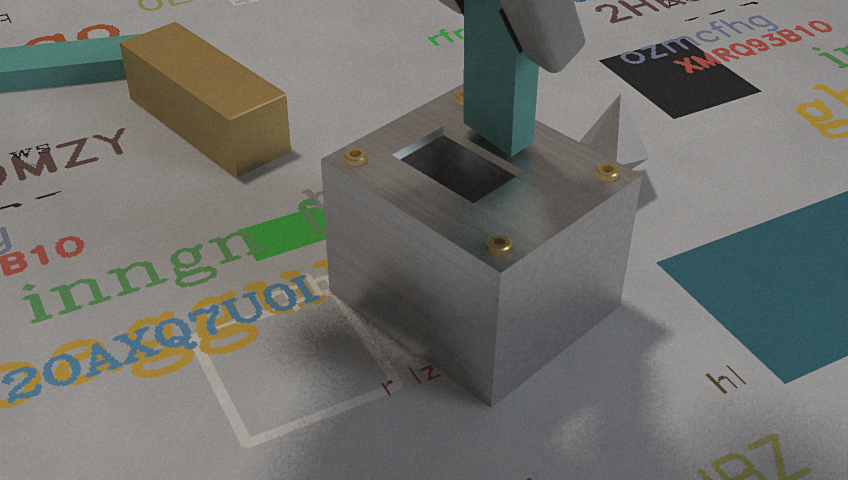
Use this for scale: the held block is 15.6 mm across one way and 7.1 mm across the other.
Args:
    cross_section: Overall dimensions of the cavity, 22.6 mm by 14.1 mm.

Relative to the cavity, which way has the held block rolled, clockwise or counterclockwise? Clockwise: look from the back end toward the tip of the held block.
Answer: clockwise
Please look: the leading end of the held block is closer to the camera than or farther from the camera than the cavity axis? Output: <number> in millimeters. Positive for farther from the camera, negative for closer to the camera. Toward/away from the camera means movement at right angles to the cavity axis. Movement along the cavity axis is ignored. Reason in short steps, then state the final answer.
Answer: Tip at (498, 135), cavity at (457, 163)
Gap along the axis ≈ 1.1 mm
Pushed straight in, it lands at (497, 139)
Its miss has a component of 25.5 px farther from the camera
Scale that way ≈ 2.53 px/mm
Offset = 25.5 / 2.53 = 10.1 mm
Answer: 10.1
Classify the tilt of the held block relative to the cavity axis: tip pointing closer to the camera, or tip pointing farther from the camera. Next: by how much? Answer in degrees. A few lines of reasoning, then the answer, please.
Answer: If it were straight, the held block would be seen about 56° from end-on
It's seen about 47° from end-on
Its back end leans 56 - 47 = 9° closer to the camera, so its tip points farther from the camera
Answer: 9 deg farther
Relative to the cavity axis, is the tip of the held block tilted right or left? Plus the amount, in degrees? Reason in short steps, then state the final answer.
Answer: Tip at (498, 135)
30 mm back along its center line: (502, 28)
If it were straight, that would be at (505, 16)
The difference has a component of 3.3 px left
At about 4.79 px/mm, that's 3.3 / 4.79 = 0.7 mm
Its back end leans asin(0.7 / 30) = 1° that way, so its tip points right
Answer: 1 deg right
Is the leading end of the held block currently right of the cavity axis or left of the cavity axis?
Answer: right
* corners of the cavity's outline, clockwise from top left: (399, 154), (443, 130), (516, 171), (473, 198)
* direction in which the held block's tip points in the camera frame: [0.02, 0.67, 0.75]
